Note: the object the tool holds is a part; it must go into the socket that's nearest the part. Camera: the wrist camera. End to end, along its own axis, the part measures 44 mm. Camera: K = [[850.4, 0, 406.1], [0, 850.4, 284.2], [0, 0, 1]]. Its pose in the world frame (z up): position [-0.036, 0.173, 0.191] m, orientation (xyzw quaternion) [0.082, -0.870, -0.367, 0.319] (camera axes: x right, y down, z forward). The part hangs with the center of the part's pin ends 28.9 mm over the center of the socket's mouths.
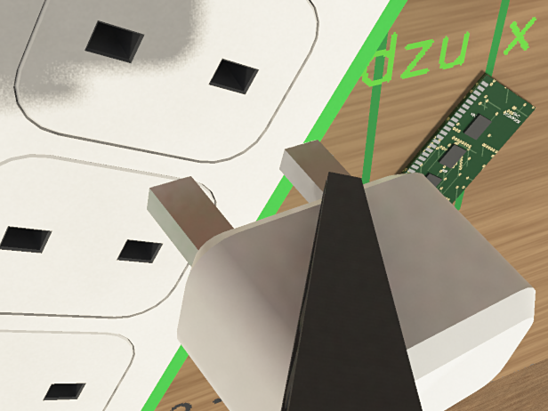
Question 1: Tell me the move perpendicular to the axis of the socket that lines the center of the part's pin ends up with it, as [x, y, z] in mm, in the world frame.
[-2.0, 0.1, 0.0]

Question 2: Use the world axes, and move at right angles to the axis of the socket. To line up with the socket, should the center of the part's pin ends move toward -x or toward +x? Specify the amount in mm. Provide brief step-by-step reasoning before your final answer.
Move to the right ≈ 1.5 mm, along [-0.76, -0.64, 0.00]
Move further from the camera ≈ 1.4 mm, along [-0.64, 0.76, 0.00]
x: 1.5 × -0.76 + 1.4 × -0.64 = -2.0 mm
Answer: -x, 2.0 mm

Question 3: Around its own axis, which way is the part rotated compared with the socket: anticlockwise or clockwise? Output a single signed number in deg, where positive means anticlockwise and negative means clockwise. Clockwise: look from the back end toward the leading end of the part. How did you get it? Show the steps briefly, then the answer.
Across its leading end, its midline runs from (146, 196) to (313, 147)
Matched to the socket, that would run from (155, 167) to (301, 172)
So it's rolled about 21° anticlockwise
Answer: 21

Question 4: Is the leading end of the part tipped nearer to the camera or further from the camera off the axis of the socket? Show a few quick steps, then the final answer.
If it were straight, the part would be seen about 46° from end-on
It's seen about 56° from end-on
Its back end leans 56 - 46 = 10° further from the camera, so its leading end points nearer to the camera
Answer: nearer

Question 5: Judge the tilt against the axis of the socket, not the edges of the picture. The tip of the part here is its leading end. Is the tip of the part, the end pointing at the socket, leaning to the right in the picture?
No

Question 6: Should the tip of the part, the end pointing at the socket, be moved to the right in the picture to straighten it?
Yes

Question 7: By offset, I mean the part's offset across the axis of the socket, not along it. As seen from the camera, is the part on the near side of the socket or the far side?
near

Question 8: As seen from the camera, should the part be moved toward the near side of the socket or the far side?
far

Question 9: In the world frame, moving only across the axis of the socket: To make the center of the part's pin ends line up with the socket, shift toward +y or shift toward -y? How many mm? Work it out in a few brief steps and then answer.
Move to the right ≈ 1.5 mm, along [-0.76, -0.64, 0.00]
Move further from the camera ≈ 1.4 mm, along [-0.64, 0.76, 0.00]
y: 1.5 × -0.64 + 1.4 × 0.76 = 0.1 mm
Answer: +y, 0.1 mm

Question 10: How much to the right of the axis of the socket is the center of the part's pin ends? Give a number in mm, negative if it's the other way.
-1.5

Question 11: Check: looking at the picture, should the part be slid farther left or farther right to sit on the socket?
Farther right

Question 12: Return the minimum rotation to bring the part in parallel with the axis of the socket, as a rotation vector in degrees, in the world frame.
[3, 12, 0]
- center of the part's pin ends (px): (235, 170)
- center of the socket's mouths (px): (177, 60)
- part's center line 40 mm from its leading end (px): (408, 373)
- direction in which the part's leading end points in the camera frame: [-0.62, -0.69, 0.36]
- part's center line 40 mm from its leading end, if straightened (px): (365, 378)
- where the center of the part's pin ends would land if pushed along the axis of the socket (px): (166, 59)
